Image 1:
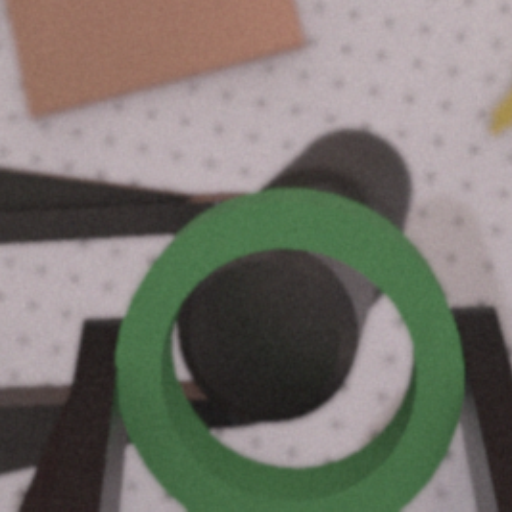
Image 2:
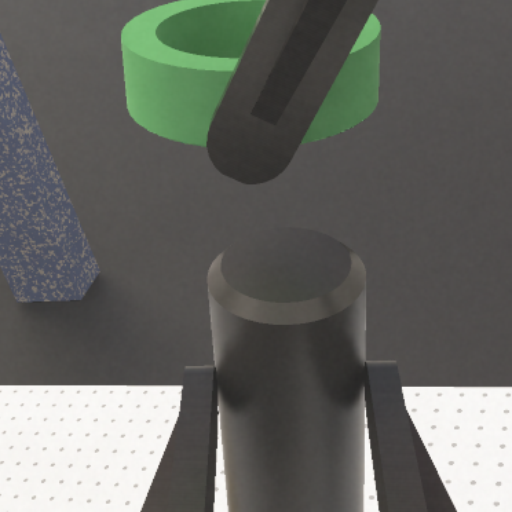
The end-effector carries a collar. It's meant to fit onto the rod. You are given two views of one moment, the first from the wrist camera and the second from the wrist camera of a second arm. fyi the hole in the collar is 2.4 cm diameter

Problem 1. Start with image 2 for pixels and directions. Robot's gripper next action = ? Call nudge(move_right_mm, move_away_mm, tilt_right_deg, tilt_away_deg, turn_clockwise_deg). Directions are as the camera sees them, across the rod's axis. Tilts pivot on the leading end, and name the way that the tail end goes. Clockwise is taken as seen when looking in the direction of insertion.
nudge(3.4, -6.1, -1, -4, 0)
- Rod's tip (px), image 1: (264, 336)
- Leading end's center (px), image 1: (291, 349)
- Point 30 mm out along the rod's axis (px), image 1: (222, 407)
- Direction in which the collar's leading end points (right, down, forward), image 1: [0.12, -0.04, 0.99]
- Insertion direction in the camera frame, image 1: [0.19, -0.02, 0.98]
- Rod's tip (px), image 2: (285, 262)
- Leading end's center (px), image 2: (252, 98)
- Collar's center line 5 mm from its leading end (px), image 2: (251, 62)
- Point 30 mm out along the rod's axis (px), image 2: (277, 59)
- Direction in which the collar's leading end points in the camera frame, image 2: [0.04, 0.90, 0.44]
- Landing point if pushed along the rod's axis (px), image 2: (260, 239)
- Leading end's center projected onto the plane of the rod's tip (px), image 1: (313, 304)
